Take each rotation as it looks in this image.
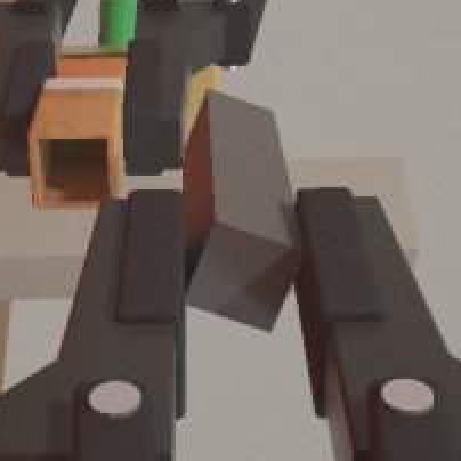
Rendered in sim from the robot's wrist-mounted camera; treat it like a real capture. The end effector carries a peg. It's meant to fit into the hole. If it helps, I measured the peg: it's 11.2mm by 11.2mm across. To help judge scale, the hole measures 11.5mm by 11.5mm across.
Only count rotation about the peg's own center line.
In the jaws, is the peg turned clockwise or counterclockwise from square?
Clockwise

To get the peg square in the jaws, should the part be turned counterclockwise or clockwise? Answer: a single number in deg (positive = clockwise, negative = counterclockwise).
-21
